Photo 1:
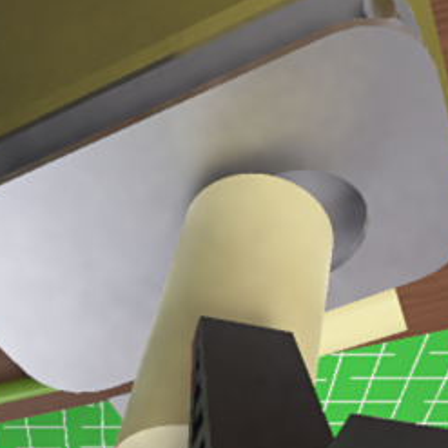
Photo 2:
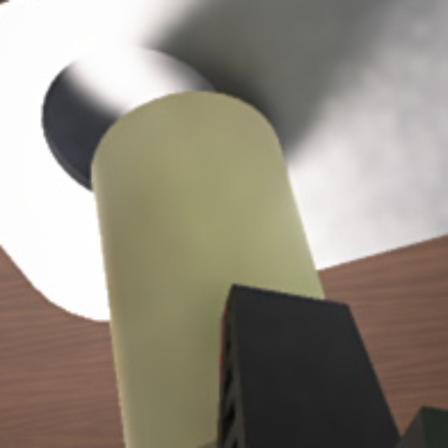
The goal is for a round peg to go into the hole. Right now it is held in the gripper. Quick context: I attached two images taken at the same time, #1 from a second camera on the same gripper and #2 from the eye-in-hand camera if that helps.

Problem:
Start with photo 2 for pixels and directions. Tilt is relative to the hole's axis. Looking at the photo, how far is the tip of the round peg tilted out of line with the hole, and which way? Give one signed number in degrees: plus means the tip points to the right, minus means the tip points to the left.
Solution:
-14°
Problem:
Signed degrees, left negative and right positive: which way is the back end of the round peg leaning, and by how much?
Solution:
+14°
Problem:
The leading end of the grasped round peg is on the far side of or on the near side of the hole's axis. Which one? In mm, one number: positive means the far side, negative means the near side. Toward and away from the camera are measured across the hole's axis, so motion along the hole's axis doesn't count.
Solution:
1
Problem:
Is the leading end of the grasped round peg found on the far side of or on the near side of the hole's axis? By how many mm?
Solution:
Far side, 1 mm
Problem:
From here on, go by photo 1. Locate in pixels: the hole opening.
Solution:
(295, 231)
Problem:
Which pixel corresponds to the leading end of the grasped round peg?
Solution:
(257, 238)
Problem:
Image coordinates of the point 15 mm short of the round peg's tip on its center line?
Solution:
(246, 291)
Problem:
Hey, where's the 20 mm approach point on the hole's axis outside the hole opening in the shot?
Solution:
(309, 305)
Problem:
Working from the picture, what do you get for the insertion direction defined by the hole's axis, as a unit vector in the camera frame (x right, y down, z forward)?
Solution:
[-0.07, -0.81, 0.59]
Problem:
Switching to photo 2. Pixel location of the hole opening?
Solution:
(136, 133)
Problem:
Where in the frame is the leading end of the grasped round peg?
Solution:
(187, 171)
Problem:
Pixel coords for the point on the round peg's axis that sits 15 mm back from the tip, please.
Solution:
(202, 242)
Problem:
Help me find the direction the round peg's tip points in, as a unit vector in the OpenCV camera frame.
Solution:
[-0.17, -0.80, 0.58]
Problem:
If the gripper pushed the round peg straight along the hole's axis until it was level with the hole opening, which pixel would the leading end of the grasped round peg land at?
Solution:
(190, 151)
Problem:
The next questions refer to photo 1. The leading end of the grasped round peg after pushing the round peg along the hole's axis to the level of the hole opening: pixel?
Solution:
(255, 221)
